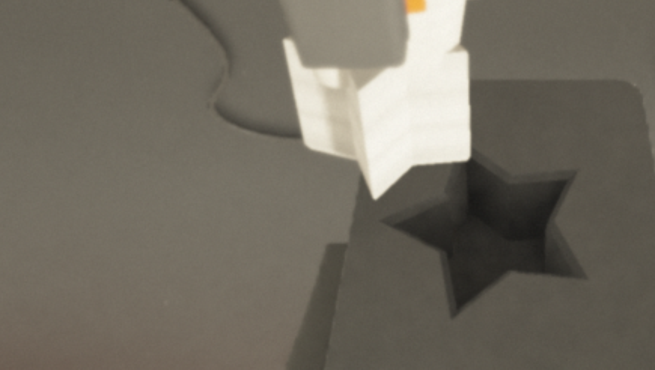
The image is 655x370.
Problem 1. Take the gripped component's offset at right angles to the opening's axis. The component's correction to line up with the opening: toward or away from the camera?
Toward
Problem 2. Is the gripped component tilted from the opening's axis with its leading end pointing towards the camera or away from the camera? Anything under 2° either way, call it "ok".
ok
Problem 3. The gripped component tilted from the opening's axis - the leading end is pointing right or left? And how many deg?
1° left
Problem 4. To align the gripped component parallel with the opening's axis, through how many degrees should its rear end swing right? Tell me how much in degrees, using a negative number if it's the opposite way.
-1
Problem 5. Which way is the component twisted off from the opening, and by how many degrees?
Counterclockwise, 13°
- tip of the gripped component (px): x=393, y=135
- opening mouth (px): x=491, y=220
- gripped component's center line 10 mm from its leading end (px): x=386, y=78
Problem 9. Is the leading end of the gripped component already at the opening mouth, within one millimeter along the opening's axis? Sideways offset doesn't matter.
no
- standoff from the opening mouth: 15.4 mm
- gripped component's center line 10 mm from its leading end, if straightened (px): x=385, y=79
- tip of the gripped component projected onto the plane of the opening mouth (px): x=402, y=208
